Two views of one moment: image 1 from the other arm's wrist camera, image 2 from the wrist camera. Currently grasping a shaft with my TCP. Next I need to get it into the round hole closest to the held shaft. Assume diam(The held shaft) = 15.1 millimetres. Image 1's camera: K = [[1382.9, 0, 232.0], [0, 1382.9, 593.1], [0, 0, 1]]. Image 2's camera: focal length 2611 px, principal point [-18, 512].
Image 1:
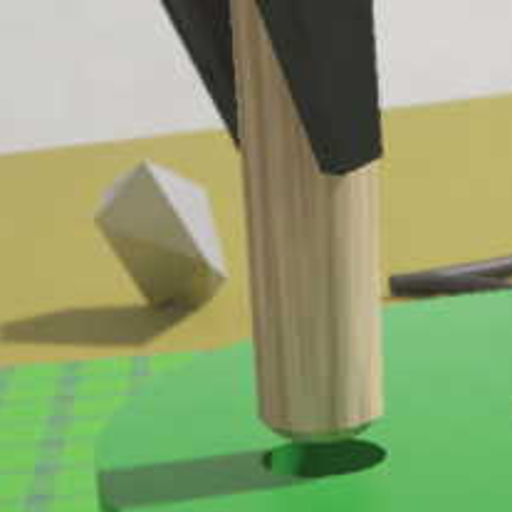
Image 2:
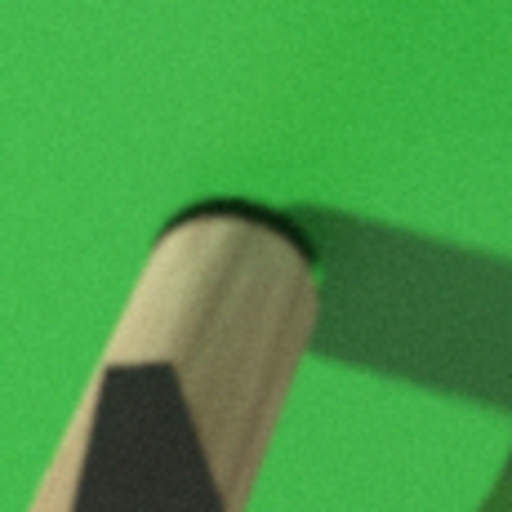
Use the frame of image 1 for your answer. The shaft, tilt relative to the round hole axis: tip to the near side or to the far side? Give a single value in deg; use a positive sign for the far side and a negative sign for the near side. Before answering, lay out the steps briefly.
If it were straight, the shaft would be seen about 73° from end-on
It's seen about 73° from end-on
Its rear end leans 73 - 73 = 0°
=> 0
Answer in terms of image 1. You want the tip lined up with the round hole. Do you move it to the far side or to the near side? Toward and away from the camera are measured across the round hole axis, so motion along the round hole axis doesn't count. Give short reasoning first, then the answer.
Image 1: tip at [321, 428], round hole at [323, 456]
Image 2: tip at [235, 284], round hole at [236, 272]
Let g be the gap along the axis, d the offset away from image 1's camera, and s the offset to the right in image 1
s ≈ -0.1 mm
In image 1 it looks 3.4 mm out along the axis: 0.95 g + 0.31 d = 3.4
In image 2 it looks 0.9 mm out along the axis: 0.55 g + 0.83 d - 0.1 s = 0.9
Solving: g = 4.1 mm, d = -1.7 mm
=> Far side
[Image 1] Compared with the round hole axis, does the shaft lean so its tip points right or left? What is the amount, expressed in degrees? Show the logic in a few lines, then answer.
Tip at [321, 428]
30 mm back along its center line: [308, 173]
If it were straight, that would be at [308, 173]
The difference has a component of 0.6 px right
At about 8.88 px/mm, that's 0.6 / 8.88 = 0.1 mm
Its rear end leans asin(0.1 / 30) = 0° that way
=> 0°
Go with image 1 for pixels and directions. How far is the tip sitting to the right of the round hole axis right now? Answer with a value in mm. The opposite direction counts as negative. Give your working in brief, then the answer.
Tip at [321, 428], round hole at [323, 456]
Gap along the axis ≈ 4.1 mm
Pushed straight in, it lands at [322, 460]
Its miss has a component of 1.1 px left
Scale that way ≈ 8.13 px/mm
Offset = 1.1 / 8.13 = 0.1 mm
=> -0.1
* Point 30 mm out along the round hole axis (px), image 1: [311, 208]
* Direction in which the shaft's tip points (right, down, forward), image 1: [0.07, 0.91, 0.40]
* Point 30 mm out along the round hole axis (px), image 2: [154, 466]
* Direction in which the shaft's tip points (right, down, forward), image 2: [0.29, -0.58, 0.76]
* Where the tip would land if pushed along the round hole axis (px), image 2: [245, 260]
